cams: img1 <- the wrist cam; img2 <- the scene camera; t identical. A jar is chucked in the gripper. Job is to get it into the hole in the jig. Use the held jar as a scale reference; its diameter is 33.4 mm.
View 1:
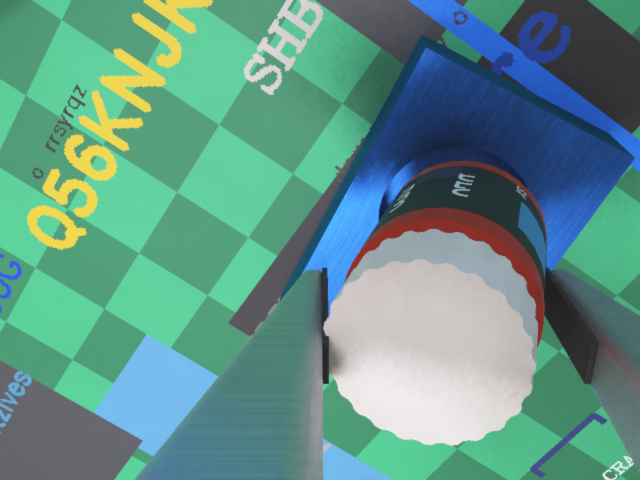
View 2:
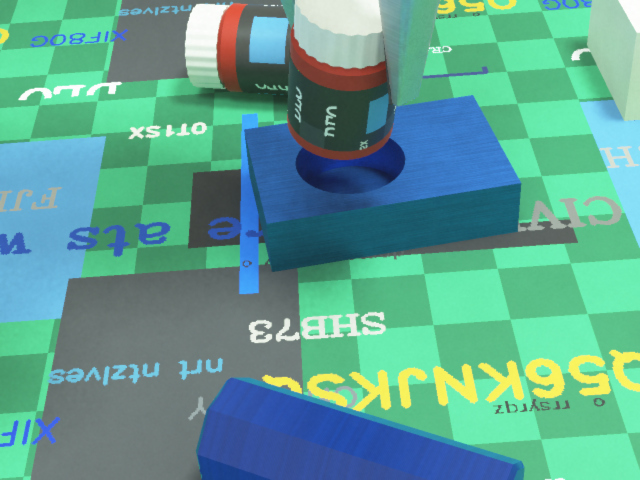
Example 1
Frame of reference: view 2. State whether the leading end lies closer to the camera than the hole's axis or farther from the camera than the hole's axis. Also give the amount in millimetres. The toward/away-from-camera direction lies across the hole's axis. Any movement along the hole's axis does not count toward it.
closer, 1.3 mm
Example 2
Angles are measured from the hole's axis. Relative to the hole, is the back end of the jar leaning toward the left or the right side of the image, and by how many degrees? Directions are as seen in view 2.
Toward the right side, 6 degrees
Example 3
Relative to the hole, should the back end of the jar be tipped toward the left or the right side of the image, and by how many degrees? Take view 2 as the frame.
Toward the left side, 6 degrees
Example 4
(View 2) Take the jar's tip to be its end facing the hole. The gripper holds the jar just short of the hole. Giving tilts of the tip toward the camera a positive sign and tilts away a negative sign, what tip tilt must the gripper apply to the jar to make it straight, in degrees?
+11°
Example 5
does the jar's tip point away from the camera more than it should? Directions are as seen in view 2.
yes
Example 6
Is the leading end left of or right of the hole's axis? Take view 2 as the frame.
left
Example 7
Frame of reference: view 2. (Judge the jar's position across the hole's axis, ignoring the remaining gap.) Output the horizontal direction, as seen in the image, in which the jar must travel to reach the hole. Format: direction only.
right
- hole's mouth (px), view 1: (454, 220)
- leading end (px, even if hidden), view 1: (464, 233)
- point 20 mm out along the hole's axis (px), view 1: (463, 257)
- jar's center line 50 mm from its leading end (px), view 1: (424, 355)
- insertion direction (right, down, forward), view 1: [0.09, -0.42, 0.90]
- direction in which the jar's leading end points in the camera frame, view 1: [0.31, -0.37, 0.88]
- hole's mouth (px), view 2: (350, 160)
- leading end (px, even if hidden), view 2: (339, 125)
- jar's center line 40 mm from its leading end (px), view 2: (348, 27)
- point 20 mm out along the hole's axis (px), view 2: (347, 108)
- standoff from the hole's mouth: 14.7 mm
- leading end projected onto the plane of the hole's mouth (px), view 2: (341, 163)
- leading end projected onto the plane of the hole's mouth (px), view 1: (458, 208)
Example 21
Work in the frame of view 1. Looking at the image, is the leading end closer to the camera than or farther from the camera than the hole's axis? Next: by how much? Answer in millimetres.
closer, 2.8 mm
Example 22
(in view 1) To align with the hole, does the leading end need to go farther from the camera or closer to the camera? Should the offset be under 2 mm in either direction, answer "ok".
farther
